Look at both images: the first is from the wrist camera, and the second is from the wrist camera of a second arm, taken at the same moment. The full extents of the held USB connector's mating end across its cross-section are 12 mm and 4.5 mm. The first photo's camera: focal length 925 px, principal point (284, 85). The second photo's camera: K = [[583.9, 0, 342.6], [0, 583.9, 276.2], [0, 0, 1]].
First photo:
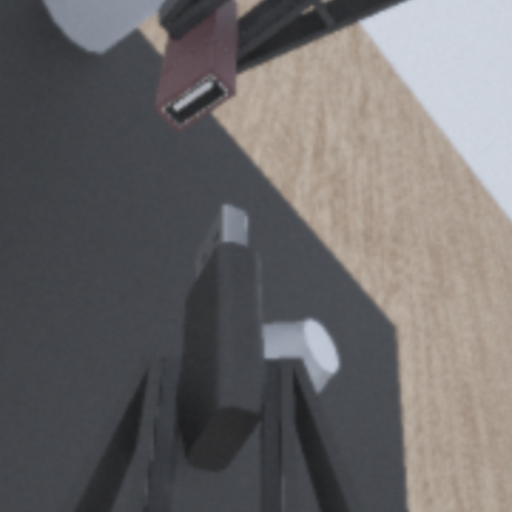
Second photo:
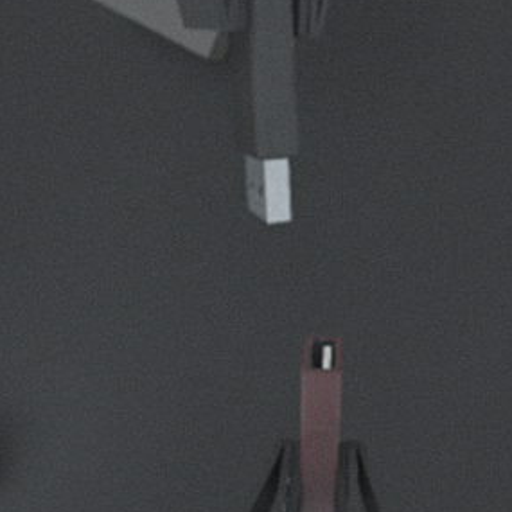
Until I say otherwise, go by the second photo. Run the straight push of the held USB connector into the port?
Not yet. Swing the held USB connector's rear end 2° right, pivoting on its leading end. Twist it 27° clockwise, as seen from its rear end. Shift the held USB connector 11.2 mm right and 2.3 mm towards the camera. Then slide it straight in.
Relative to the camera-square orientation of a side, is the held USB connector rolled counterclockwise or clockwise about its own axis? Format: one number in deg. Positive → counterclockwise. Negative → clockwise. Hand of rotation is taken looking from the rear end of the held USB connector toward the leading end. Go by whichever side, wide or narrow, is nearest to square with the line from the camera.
18
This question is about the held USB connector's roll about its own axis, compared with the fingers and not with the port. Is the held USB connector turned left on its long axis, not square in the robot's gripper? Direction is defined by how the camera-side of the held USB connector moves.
yes
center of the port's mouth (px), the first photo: (195, 101)
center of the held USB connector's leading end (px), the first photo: (221, 231)
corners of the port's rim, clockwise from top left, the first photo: (163, 109), (211, 76), (226, 93), (179, 125)
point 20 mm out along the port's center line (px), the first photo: (189, 156)
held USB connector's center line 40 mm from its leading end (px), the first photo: (222, 413)
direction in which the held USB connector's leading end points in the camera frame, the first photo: [-0.06, -0.52, 0.85]
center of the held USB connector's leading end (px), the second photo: (268, 214)
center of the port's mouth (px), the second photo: (322, 353)
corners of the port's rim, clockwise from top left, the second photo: (313, 339), (335, 340), (333, 368), (309, 368)
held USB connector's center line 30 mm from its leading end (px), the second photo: (259, 51)
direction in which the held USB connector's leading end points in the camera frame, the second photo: [0.01, 0.93, 0.36]
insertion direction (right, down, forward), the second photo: [-0.03, 0.93, 0.36]
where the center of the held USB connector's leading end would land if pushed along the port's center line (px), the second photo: (270, 348)
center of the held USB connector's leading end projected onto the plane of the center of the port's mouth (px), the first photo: (225, 141)
